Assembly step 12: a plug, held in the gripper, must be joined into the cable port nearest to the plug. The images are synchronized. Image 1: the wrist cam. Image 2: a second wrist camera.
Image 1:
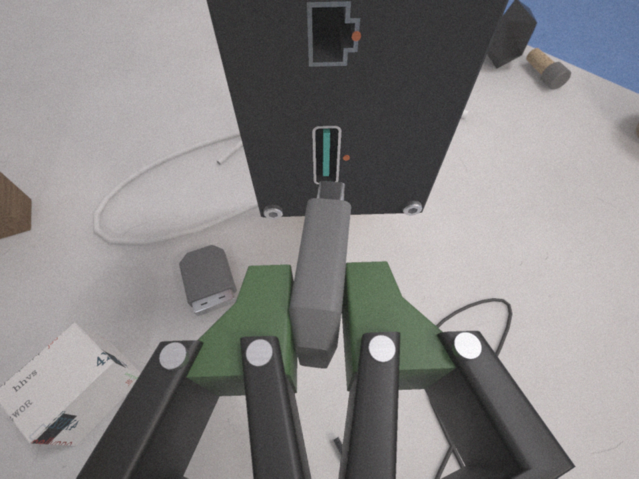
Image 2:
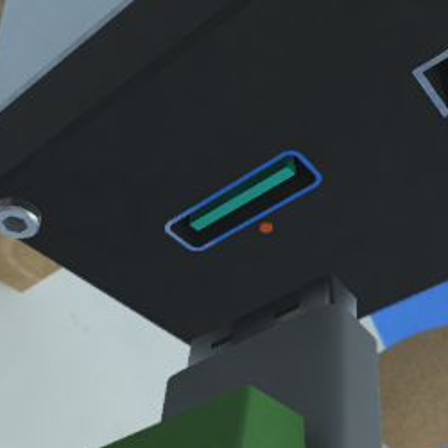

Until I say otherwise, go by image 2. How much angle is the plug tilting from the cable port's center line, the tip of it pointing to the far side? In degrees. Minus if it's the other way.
7

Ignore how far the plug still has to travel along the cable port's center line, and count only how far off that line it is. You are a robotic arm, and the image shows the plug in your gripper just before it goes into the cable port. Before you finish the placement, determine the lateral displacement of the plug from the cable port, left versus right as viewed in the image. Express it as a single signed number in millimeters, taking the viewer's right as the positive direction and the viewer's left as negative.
+3 mm

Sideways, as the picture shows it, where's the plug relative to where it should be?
Too far right

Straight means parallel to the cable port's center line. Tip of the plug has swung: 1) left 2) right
2

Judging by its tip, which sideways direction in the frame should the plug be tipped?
Left

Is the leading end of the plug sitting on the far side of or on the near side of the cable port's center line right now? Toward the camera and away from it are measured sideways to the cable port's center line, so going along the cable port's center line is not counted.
near side

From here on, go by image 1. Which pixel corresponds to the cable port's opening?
(326, 157)

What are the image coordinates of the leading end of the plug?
(331, 209)

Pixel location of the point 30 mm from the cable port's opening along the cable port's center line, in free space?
(331, 240)

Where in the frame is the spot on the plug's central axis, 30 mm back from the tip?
(317, 316)

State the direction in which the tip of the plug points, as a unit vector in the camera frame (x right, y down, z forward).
[0.12, -0.85, 0.52]

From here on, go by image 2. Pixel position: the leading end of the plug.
(270, 321)

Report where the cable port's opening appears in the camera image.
(240, 204)

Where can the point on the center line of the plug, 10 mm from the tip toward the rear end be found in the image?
(266, 383)

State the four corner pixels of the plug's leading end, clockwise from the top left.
(187, 341), (331, 270), (359, 300), (218, 365)

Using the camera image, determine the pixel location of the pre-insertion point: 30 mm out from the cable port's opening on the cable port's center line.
(246, 379)

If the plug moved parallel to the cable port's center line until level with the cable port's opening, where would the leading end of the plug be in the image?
(263, 193)

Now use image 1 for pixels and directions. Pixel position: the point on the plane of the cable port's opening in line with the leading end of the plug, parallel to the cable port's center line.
(327, 148)
